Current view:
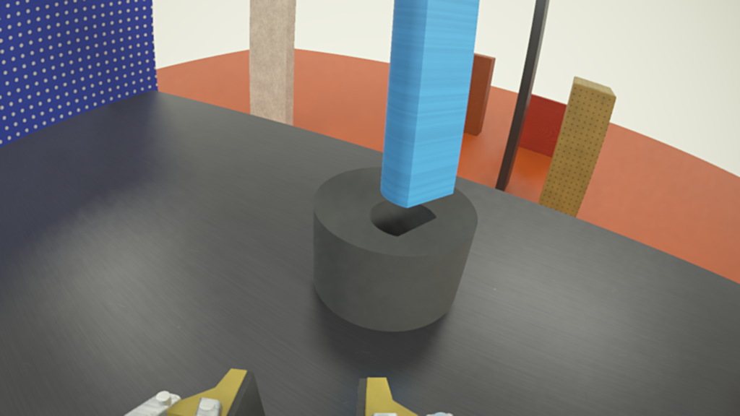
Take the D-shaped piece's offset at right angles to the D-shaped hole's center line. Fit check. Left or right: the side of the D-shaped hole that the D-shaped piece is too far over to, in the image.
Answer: Right
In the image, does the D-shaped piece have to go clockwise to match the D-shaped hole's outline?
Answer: No.
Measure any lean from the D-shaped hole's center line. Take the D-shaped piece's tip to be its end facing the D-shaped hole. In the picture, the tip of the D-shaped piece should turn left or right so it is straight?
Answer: left
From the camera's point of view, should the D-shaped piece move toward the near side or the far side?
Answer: Toward the far side.
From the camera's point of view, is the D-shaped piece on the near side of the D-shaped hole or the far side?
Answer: The near side.
